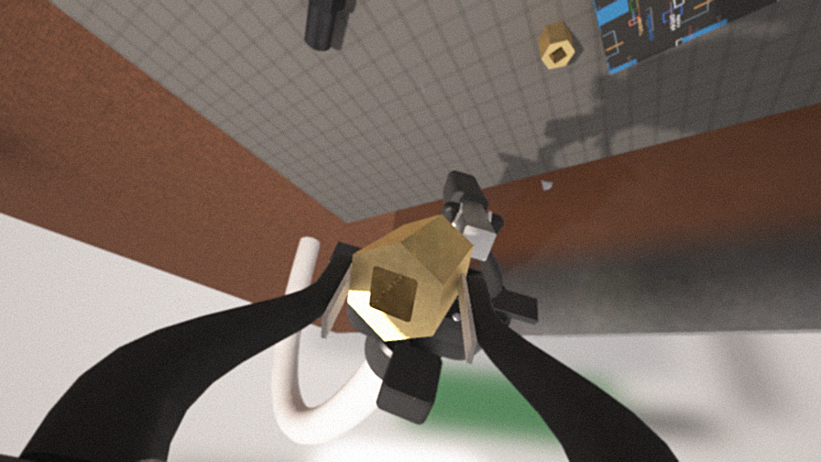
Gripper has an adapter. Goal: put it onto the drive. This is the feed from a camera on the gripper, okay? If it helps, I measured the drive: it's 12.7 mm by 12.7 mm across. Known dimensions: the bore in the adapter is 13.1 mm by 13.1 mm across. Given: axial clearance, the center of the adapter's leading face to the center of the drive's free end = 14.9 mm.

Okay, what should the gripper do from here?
Tilt the adapter's tail end 18° right and 8° to the far side, pivoting on its leading end. Turn it 7° clockwise, as seen from its tail end. Move the adapter 16.3 mm right and 4.7 mm to the far side. Then slide it straight on.
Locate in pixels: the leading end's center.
(433, 253)
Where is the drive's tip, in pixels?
(476, 243)
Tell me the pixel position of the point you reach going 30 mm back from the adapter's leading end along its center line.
(398, 287)
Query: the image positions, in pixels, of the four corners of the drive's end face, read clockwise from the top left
(466, 224), (496, 233), (485, 261), (455, 252)
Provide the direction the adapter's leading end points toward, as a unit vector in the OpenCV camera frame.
[0.39, -0.25, 0.88]
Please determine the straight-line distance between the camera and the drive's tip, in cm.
13.2 cm
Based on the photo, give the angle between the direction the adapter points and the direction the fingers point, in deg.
19°
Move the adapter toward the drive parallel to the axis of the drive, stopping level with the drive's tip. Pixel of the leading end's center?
(434, 238)
